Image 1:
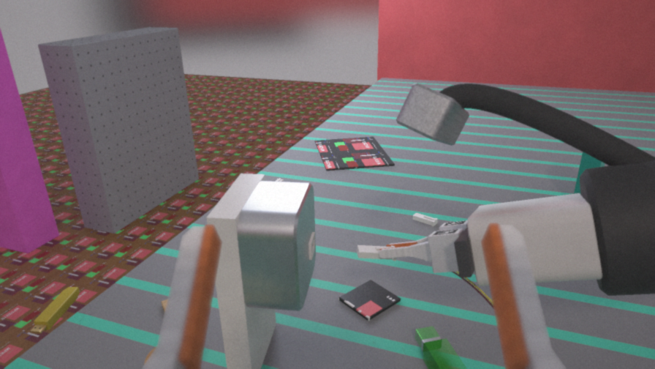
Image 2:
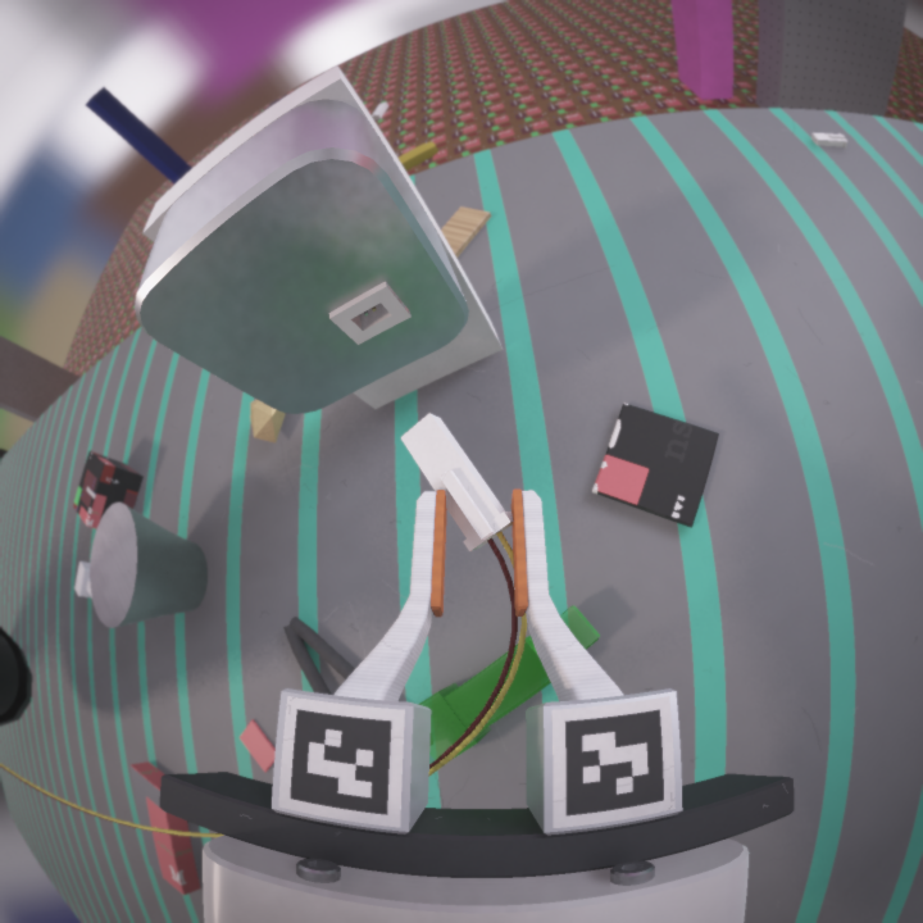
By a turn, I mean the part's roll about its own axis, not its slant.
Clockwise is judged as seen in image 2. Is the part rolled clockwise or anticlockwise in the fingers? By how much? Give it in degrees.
Anticlockwise, 22 degrees
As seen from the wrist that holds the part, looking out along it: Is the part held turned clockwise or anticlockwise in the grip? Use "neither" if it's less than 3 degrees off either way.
Anticlockwise
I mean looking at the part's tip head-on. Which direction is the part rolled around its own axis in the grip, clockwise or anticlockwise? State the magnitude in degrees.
Clockwise, 22 degrees
